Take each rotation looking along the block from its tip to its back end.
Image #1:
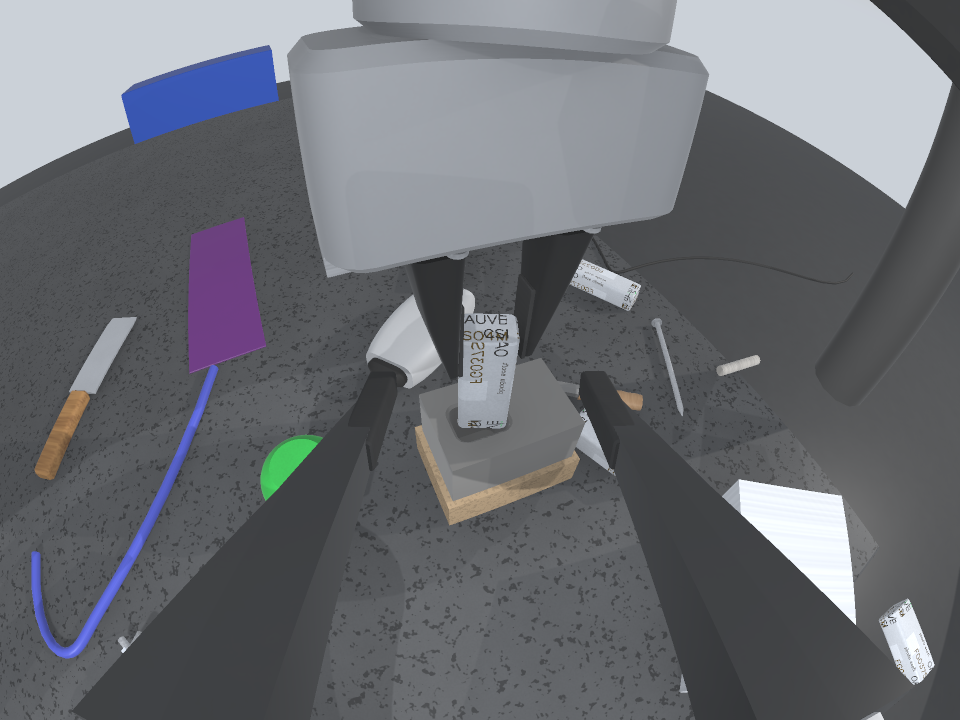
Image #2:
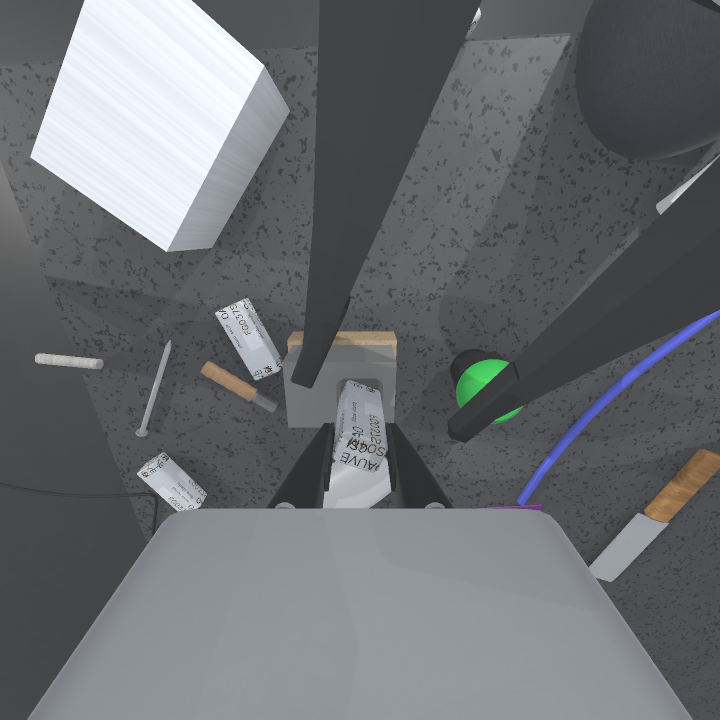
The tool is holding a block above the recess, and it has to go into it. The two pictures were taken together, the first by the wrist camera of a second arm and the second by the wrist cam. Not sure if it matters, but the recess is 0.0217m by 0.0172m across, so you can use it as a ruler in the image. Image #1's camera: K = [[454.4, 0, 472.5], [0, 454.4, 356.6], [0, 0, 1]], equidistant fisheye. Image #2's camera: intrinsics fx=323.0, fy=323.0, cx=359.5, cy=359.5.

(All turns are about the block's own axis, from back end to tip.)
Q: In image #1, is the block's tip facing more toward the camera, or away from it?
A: away

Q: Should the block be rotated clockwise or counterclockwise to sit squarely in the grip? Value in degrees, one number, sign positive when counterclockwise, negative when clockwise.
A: -21.9

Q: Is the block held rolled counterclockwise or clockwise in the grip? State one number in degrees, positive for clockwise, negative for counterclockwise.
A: -21.9
